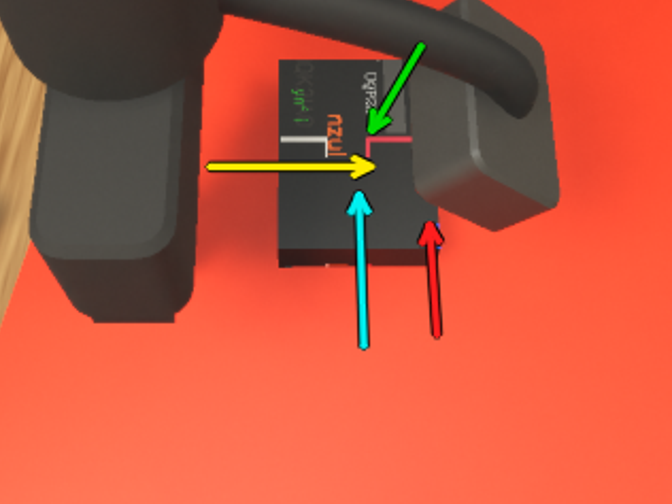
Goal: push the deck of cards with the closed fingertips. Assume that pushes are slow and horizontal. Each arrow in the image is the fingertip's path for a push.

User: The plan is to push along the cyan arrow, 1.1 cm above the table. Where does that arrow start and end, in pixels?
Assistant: From (363, 346) to (359, 195)

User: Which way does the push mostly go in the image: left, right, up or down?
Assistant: up

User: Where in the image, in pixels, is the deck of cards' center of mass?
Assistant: (354, 160)

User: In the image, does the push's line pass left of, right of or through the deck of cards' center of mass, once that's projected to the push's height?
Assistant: Through it

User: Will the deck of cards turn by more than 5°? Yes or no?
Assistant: No
